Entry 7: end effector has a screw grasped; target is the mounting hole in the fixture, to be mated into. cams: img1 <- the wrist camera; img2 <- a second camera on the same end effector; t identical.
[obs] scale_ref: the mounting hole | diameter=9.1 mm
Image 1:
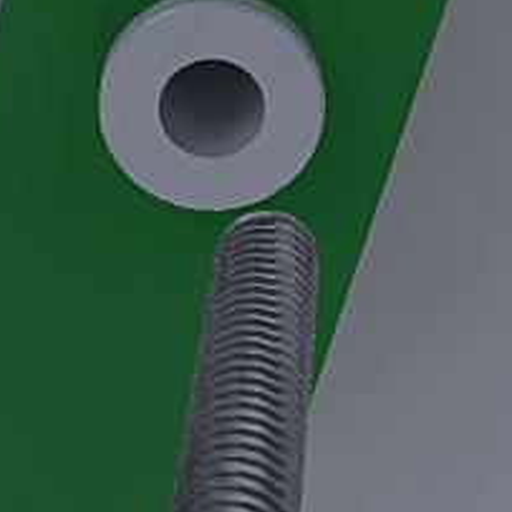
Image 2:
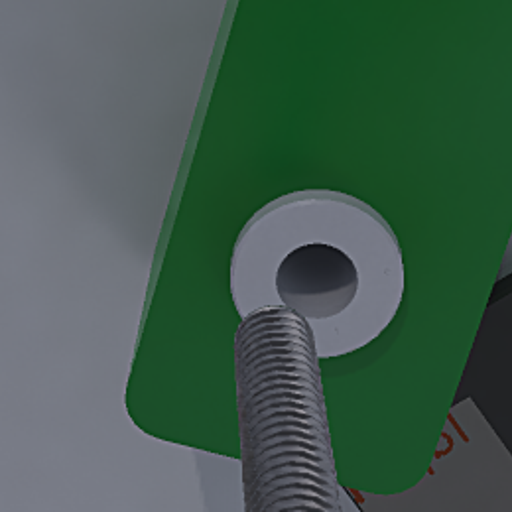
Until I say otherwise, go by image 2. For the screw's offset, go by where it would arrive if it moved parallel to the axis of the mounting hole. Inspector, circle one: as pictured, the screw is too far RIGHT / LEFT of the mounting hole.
Left

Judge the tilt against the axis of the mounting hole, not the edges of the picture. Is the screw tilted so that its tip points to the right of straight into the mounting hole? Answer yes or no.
no

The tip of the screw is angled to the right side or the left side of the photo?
It is angled to the left side.

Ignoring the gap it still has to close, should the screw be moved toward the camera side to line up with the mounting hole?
No
